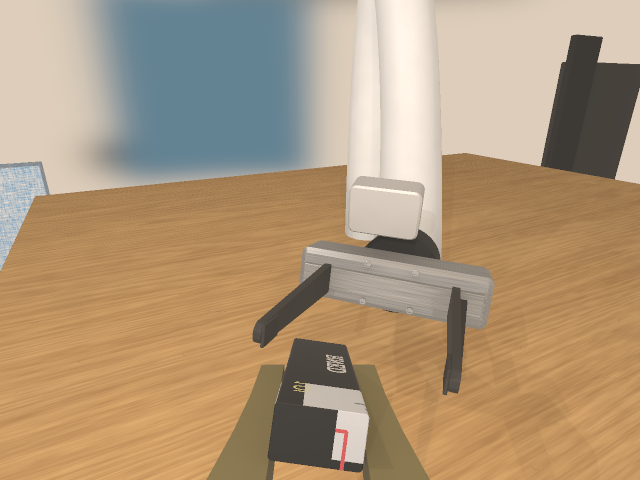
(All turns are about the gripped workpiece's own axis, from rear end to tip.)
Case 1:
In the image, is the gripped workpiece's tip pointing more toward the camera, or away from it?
Away
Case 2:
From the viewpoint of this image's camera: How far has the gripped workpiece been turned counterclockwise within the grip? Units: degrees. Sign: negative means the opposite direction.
-8
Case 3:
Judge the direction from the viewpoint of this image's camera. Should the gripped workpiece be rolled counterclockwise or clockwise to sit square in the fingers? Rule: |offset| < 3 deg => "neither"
Counterclockwise
